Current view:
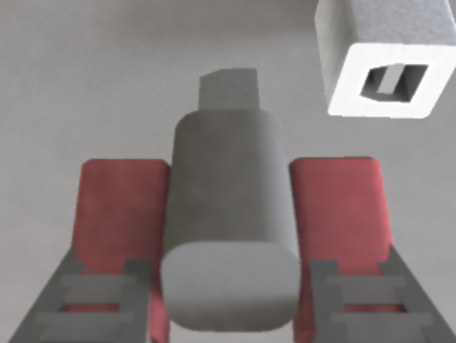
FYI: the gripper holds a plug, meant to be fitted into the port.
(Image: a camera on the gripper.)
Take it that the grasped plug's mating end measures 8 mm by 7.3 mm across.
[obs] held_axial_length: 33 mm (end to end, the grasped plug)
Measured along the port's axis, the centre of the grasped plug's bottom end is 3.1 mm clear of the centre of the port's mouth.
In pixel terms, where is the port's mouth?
[391, 83]

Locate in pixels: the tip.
[228, 93]

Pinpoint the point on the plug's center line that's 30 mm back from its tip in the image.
[230, 266]

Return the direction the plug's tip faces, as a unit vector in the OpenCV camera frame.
[0.03, -0.56, 0.83]

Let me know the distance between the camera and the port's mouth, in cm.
9.3 cm

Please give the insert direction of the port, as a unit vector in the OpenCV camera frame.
[0.01, -0.80, 0.60]

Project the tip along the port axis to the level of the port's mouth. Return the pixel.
[227, 76]

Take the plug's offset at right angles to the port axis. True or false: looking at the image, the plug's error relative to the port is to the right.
False

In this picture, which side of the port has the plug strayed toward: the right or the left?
It has strayed toward the left.

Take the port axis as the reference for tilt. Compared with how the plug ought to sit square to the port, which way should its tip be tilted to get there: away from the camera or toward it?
Toward it

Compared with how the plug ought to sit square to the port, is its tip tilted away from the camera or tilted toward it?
Away from the camera

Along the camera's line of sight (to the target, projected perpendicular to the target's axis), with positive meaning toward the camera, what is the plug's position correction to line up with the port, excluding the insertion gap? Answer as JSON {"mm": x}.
{"mm": -6.2}

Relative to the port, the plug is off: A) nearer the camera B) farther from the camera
A

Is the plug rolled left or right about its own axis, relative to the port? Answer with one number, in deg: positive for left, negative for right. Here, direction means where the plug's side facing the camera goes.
5

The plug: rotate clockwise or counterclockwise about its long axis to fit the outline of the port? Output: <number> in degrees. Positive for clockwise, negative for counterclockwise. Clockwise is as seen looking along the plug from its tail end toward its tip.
5

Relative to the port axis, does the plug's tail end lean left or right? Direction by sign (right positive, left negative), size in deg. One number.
2

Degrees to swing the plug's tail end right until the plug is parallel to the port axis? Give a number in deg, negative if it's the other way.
-2
